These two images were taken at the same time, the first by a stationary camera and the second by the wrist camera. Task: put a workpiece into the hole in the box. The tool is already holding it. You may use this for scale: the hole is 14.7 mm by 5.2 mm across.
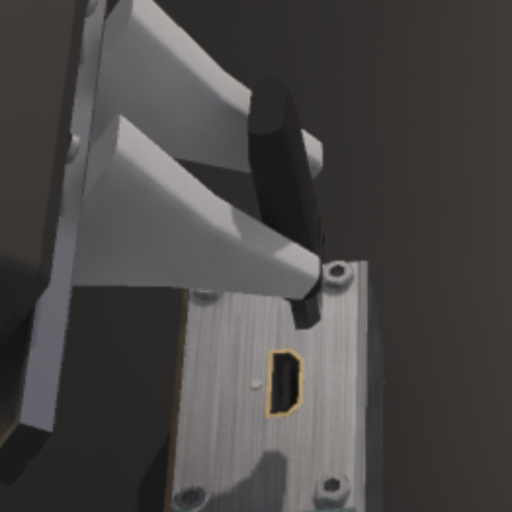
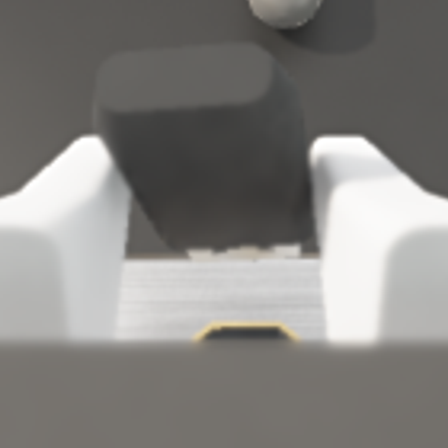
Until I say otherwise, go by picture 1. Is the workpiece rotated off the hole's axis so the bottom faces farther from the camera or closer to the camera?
closer

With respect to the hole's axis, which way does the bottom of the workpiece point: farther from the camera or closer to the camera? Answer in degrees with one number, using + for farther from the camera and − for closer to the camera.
-7

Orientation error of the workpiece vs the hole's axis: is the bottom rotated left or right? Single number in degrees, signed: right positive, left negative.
0
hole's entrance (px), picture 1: [285, 382]
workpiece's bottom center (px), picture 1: [310, 303]
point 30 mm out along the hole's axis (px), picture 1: [261, 276]
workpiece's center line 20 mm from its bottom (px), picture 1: [292, 220]
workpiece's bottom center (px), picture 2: [246, 244]
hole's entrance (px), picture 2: [246, 343]
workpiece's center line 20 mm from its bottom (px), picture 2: [224, 187]
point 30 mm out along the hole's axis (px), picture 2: [244, 280]
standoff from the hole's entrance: 21.9 mm
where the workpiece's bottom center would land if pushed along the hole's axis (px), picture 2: [247, 295]
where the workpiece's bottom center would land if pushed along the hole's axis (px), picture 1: [325, 380]
